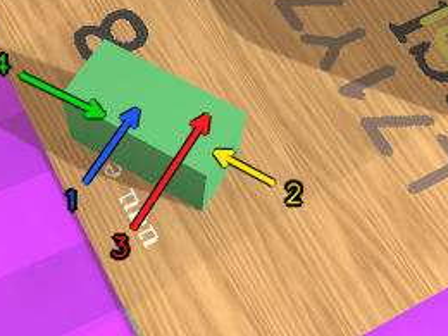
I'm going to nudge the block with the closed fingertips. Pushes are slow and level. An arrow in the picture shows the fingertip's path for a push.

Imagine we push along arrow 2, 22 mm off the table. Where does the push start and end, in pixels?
From (272, 182) to (216, 152)

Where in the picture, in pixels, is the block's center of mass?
(153, 126)

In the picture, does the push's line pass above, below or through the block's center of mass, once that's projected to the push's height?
Through it

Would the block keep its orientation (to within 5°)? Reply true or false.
true
